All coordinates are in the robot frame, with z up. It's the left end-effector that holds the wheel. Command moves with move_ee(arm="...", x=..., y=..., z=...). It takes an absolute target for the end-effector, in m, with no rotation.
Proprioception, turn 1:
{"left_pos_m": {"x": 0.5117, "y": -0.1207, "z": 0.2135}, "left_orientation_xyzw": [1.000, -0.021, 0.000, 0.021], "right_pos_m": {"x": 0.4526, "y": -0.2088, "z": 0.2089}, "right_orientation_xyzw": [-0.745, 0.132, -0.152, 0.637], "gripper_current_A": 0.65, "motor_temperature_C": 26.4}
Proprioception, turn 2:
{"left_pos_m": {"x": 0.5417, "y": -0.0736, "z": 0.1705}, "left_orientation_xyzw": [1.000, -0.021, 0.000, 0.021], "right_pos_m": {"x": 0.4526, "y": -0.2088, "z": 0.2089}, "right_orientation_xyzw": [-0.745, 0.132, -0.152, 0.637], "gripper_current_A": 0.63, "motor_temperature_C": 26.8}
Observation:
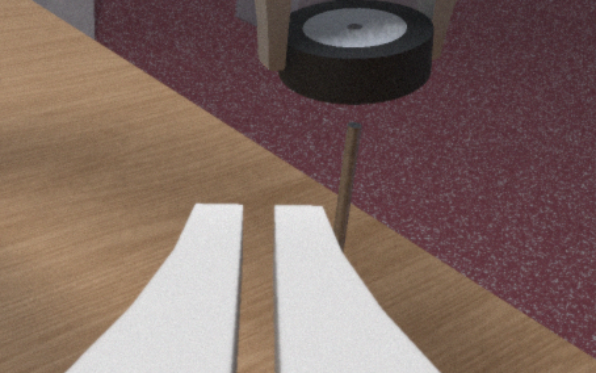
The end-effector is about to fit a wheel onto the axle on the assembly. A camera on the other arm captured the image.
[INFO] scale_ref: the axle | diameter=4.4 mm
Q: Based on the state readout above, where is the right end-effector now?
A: {"x": 0.4526, "y": -0.2088, "z": 0.2089}
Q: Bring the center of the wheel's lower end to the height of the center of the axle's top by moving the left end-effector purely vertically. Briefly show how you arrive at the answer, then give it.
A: Now at {"x": 0.5417, "y": -0.0736, "z": 0.1705}
Move by {"x": 0.0000, "y": 0.0000, "z": -0.0157}
x: 0.5417 + 0.0000 = 0.5417
y: -0.0736 + 0.0000 = -0.0736
z: 0.1705 - 0.0157 = 0.1548
Answer: move_ee(arm="left", x=0.5417, y=-0.0736, z=0.1548)
